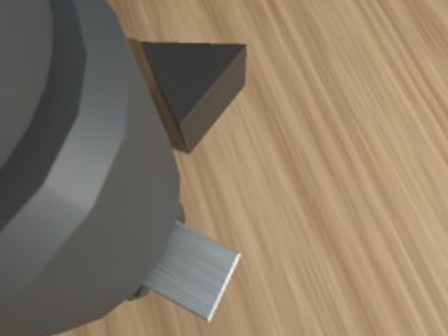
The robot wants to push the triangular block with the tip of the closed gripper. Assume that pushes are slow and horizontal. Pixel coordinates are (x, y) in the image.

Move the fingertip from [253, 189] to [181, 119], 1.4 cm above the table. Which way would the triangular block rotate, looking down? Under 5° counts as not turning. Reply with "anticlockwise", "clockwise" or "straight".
clockwise
